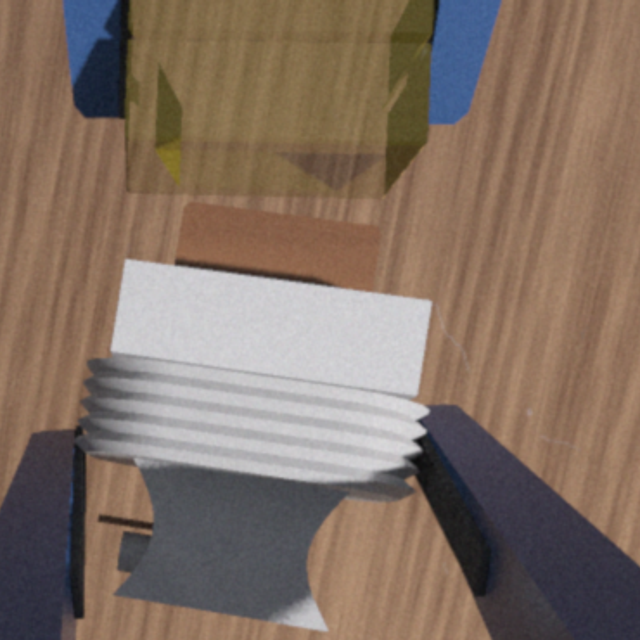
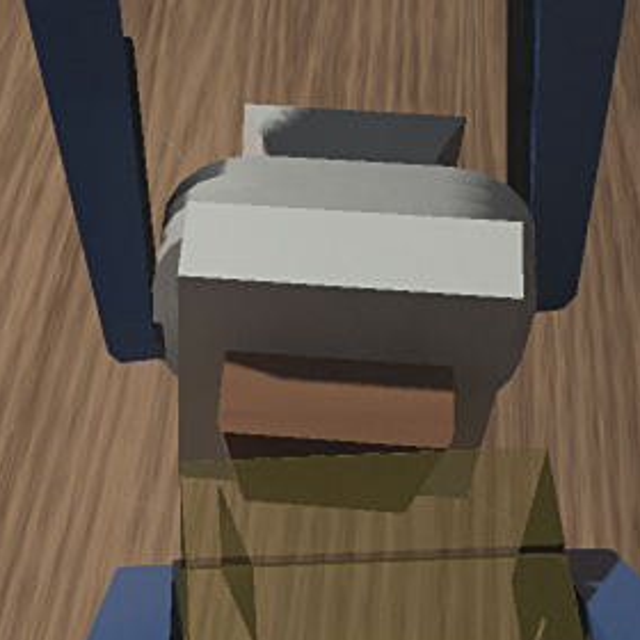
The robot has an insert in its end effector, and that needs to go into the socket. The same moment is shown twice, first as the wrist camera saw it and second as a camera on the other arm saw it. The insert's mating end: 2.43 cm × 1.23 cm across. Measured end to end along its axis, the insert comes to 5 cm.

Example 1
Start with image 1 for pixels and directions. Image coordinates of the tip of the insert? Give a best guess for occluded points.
(278, 226)
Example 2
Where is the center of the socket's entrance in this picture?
(263, 171)
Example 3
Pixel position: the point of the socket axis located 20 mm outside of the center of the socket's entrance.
(257, 327)
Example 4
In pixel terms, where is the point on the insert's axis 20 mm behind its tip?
(253, 380)
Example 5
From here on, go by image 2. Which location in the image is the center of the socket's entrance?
(354, 521)
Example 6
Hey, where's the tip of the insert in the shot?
(328, 474)
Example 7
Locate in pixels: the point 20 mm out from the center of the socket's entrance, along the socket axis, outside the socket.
(340, 376)
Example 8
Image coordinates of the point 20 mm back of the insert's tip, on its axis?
(337, 334)
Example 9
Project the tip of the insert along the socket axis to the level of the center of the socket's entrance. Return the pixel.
(333, 526)
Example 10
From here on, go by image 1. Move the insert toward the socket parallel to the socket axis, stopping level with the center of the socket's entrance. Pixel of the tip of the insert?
(280, 173)
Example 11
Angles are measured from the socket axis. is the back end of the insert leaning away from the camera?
no
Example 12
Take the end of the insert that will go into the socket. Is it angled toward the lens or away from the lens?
Away from the lens
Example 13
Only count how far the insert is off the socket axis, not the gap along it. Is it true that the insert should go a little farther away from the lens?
No
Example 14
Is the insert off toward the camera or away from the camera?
away from the camera
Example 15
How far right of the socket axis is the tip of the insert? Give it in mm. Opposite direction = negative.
2.1
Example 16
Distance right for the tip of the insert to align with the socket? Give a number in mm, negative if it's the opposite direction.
-2.1
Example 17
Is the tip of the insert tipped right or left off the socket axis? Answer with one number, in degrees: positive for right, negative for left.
7
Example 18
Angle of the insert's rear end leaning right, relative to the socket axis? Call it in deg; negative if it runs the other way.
-7
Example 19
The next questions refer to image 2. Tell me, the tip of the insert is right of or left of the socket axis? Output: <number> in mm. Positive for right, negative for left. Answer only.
-2.3
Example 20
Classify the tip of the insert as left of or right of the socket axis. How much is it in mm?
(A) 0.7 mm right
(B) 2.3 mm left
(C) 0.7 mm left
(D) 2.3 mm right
B
